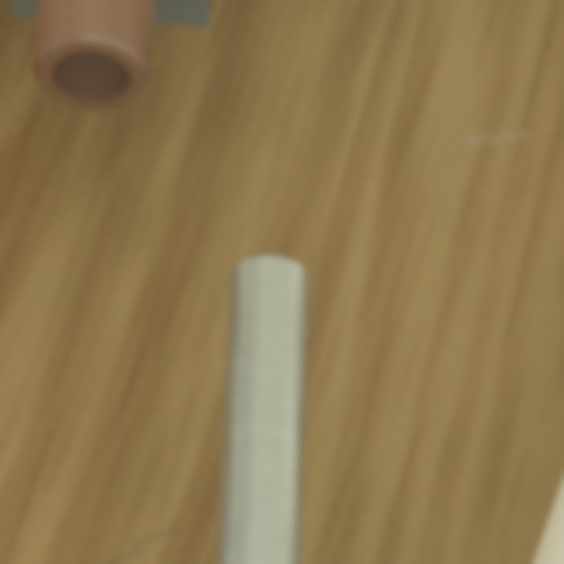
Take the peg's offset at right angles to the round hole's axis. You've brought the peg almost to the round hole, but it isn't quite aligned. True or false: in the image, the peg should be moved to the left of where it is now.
True
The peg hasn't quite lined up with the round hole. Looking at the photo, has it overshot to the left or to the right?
It has overshot to the right.
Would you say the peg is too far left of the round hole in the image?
No
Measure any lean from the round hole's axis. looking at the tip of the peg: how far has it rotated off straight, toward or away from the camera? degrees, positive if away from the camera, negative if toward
-3°
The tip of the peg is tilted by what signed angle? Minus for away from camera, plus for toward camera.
+3°
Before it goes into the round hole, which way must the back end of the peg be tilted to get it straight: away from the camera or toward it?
The back end must be tilted 3° toward the camera.
